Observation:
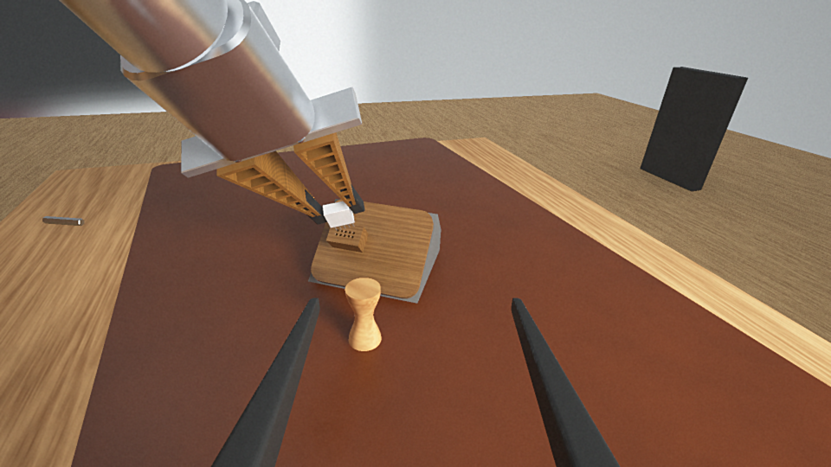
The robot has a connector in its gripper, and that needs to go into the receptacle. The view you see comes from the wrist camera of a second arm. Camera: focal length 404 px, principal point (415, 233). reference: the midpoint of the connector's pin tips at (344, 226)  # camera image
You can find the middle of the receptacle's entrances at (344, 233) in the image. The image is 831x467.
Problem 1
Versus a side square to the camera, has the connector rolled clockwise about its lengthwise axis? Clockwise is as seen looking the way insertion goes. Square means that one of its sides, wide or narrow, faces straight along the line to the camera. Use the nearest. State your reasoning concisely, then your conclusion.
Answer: Across its tip, its midline runs from (335, 228) to (354, 224)
Square to the camera, that would run from (335, 230) to (353, 221)
So it's rolled about 15° clockwise
Answer: Yes

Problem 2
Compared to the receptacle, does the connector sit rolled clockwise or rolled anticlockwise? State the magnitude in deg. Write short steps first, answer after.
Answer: Across its tip, its midline runs from (335, 228) to (354, 224)
Matched to the receptacle, that would run from (335, 224) to (353, 227)
So it's rolled about 26° anticlockwise
Answer: 26 degrees anticlockwise

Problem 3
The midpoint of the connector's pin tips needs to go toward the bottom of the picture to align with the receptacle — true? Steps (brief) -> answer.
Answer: Tip at (344, 226), receptacle at (344, 233)
Gap along the axis ≈ 10.4 mm
Pushed straight in, it lands at (348, 231)
Its miss has a component of 2.4 px toward the top of the picture
Scale that way ≈ 1.13 px/mm
Offset = 2.4 / 1.13 = 2.1 mm
Answer: Yes

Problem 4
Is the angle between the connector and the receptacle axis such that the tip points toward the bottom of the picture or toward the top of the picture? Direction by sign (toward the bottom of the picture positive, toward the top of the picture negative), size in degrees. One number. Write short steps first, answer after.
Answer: Tip at (344, 226)
30 mm back along its center line: (335, 207)
If it were straight, that would be at (332, 209)
The difference has a component of 1.9 px toward the top of the picture
At about 1.24 px/mm, that's 1.9 / 1.24 = 1.5 mm
Its back end leans asin(1.5 / 30) = 3° that way, so its tip points toward the bottom of the picture
Answer: +3

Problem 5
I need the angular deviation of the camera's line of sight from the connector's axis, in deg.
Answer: 29

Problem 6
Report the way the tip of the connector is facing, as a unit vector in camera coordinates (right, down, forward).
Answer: [0.06, 0.43, 0.90]

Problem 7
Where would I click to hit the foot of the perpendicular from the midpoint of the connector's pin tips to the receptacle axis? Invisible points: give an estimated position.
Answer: (340, 228)
